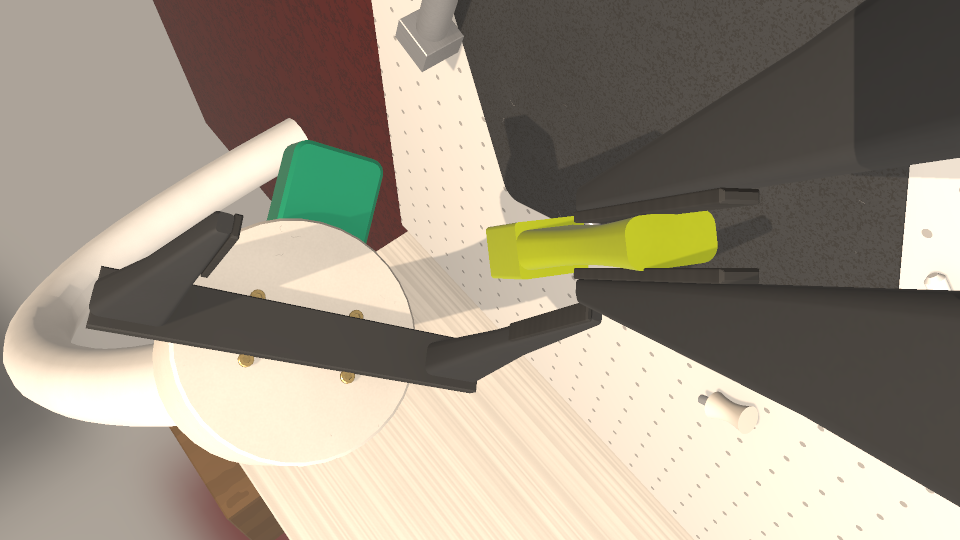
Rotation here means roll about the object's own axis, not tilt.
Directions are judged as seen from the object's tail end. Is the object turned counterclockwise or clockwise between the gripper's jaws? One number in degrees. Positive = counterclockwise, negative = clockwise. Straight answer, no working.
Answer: 7
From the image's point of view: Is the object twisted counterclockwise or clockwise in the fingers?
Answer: counterclockwise
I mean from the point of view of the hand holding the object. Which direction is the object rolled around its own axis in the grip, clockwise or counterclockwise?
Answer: counterclockwise
